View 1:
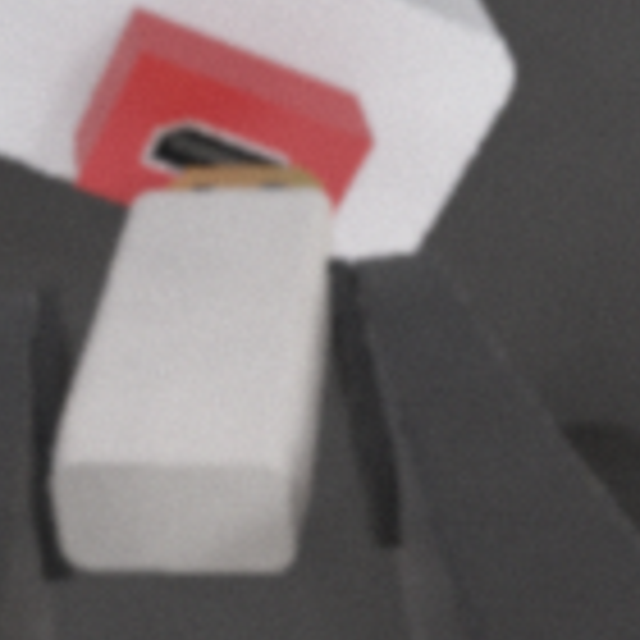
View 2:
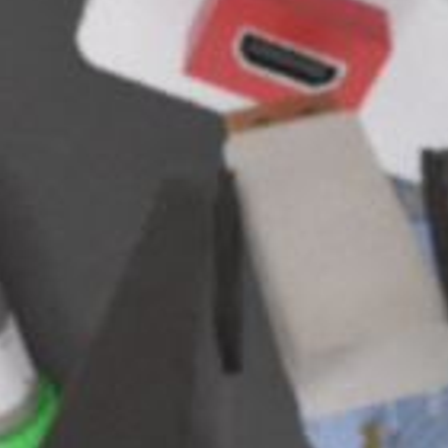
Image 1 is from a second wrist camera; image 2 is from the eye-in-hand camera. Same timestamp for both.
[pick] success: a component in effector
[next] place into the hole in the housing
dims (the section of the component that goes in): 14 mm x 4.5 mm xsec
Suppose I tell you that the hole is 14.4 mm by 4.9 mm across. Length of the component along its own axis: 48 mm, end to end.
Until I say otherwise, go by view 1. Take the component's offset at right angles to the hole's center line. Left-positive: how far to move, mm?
1 mm
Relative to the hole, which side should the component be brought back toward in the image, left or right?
Left
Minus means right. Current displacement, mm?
-1 mm
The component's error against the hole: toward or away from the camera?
Toward
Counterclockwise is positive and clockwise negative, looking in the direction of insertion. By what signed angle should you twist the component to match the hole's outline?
-31°
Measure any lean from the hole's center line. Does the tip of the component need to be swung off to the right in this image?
No.
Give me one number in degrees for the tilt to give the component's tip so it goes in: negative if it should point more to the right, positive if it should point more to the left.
+12°
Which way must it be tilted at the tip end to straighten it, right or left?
left
